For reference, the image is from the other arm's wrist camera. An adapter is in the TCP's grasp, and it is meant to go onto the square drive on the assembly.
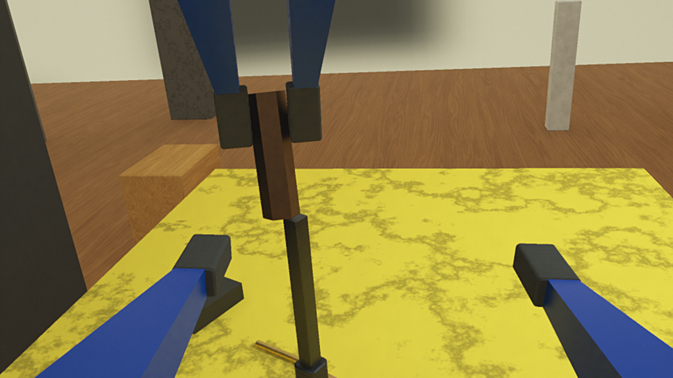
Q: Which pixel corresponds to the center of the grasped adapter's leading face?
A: [281, 216]
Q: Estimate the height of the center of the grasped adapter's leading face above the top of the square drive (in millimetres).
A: 2.3 mm
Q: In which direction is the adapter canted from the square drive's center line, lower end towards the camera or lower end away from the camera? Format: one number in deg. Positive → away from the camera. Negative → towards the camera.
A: -12
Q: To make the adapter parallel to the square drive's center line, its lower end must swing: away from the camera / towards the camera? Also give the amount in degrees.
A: away, 12°
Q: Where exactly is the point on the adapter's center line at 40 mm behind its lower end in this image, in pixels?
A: [266, 97]
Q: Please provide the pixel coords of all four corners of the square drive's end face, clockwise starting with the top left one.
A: [282, 218], [294, 211], [308, 215], [295, 222]
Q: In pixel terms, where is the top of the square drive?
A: [295, 217]
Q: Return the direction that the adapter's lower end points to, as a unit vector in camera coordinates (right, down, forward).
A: [0.11, 0.98, 0.18]
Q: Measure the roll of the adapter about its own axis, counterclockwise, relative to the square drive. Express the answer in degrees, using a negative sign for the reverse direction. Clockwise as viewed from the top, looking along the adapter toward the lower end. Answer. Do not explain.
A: -13
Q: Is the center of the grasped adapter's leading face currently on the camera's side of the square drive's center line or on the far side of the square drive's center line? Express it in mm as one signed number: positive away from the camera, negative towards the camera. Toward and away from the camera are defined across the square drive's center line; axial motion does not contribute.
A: -3.1
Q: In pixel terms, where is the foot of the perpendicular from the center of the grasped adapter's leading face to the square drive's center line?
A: [294, 210]
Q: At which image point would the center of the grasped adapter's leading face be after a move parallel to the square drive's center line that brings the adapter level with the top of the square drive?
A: [282, 222]
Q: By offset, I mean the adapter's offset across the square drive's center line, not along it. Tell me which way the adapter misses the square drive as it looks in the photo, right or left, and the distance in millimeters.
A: Left, 4.5 millimeters
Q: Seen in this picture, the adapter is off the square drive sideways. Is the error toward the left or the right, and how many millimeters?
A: Toward the left, 4.5 mm
